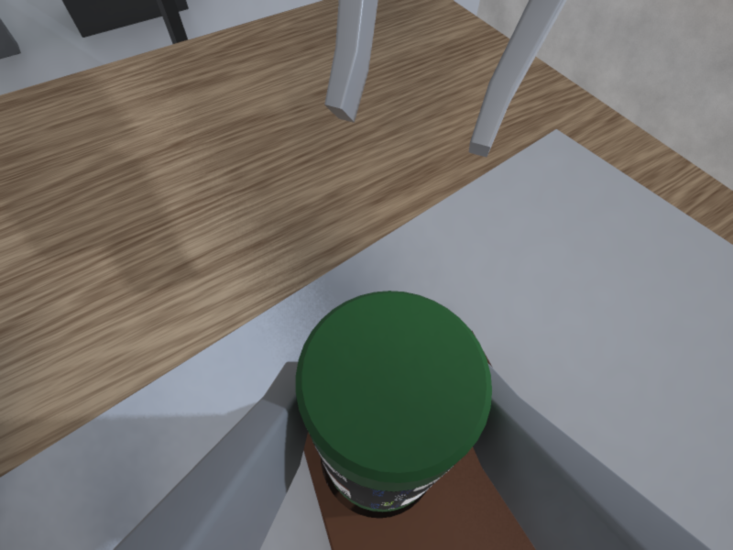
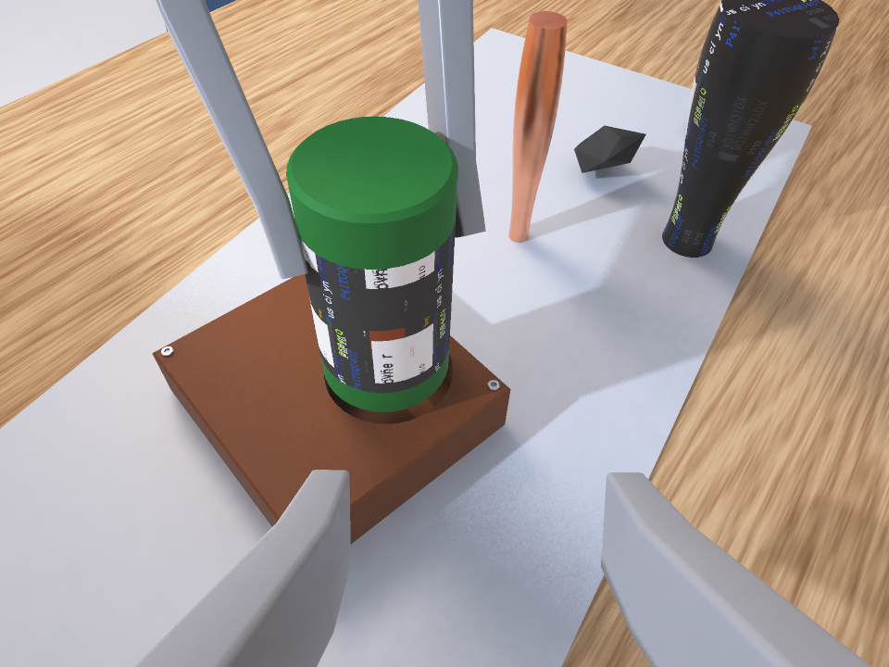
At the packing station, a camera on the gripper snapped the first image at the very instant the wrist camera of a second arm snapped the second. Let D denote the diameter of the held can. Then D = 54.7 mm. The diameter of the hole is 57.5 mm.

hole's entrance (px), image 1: [378, 451]
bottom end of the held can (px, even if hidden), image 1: [380, 447]
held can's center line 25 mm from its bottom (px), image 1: [382, 436]
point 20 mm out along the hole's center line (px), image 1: [379, 443]
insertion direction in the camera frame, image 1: [-0.01, 0.53, 0.84]
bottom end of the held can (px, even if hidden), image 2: [386, 362]
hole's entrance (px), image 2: [388, 369]
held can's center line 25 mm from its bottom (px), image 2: [383, 325]
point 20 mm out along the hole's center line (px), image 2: [386, 341]
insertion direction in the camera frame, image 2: [-0.02, 0.64, 0.77]
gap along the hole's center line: 6.8 mm
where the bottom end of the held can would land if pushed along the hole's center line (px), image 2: [387, 371]
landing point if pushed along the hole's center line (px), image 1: [380, 450]
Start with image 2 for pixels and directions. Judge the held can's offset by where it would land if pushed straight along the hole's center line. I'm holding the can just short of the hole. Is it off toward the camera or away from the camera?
It's off toward the camera.
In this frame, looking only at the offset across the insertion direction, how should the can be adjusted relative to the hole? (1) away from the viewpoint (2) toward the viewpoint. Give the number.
1
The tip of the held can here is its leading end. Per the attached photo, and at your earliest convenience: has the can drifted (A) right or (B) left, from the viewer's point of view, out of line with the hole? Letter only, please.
B
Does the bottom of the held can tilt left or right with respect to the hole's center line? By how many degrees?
0°
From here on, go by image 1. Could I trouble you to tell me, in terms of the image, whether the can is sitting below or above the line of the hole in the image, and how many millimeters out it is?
Above, 0.8 mm
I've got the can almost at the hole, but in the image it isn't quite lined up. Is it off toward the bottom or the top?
top
